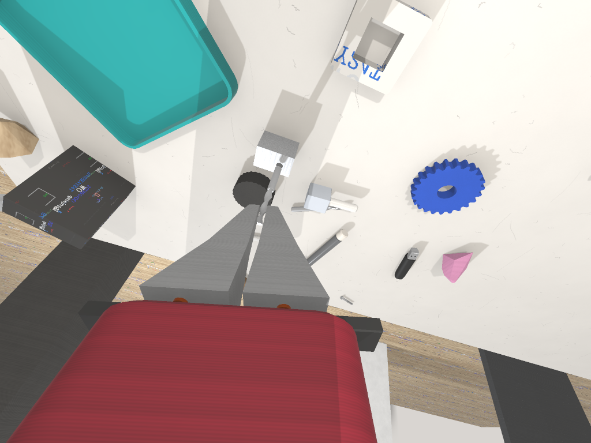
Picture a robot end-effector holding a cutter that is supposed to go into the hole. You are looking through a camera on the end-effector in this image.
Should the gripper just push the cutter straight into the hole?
Yes. It's lined up and straight, so push it straight in.
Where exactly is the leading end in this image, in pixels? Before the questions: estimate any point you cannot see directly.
x=278, y=168
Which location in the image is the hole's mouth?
x=279, y=165
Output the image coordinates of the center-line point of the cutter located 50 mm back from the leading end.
x=261, y=216
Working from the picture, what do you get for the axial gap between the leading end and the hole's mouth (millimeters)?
3 mm
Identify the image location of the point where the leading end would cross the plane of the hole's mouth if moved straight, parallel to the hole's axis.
x=279, y=165
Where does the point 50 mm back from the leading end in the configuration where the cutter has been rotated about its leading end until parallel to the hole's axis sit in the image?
x=261, y=216
